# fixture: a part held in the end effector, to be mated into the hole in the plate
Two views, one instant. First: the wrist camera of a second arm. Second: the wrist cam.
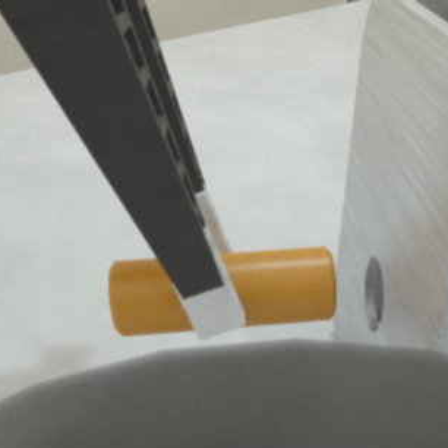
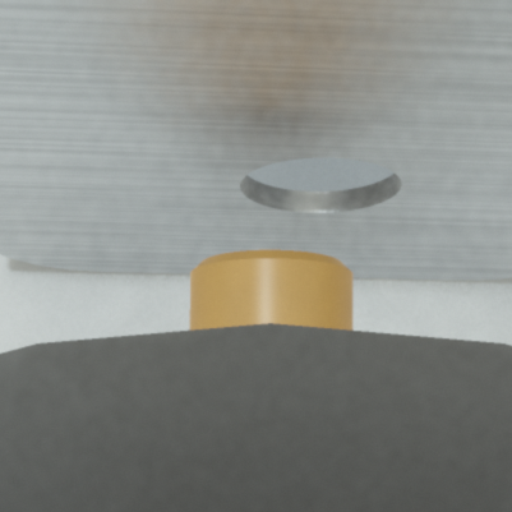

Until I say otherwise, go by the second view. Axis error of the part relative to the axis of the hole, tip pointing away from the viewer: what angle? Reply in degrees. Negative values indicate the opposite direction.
-4.2
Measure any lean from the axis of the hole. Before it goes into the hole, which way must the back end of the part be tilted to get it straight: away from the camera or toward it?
The back end must be tilted 4.2° toward the camera.
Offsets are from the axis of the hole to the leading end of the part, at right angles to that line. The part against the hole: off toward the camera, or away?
toward the camera
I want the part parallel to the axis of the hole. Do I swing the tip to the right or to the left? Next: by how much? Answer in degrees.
0.2° left
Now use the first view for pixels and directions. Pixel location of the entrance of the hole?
(373, 295)
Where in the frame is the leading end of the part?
(331, 283)
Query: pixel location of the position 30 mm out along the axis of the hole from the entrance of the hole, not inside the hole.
(264, 296)
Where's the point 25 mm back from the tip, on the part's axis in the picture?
(242, 289)
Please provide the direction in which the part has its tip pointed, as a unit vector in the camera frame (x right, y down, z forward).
[0.99, -0.08, 0.09]
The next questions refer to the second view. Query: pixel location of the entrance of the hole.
(320, 187)
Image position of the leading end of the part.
(271, 264)
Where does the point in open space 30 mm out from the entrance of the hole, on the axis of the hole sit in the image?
(322, 415)
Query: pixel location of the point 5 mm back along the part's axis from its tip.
(271, 303)
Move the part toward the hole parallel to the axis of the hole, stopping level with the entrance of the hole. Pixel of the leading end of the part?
(271, 185)
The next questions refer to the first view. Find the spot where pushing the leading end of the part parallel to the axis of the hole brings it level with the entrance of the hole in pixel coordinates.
(368, 282)
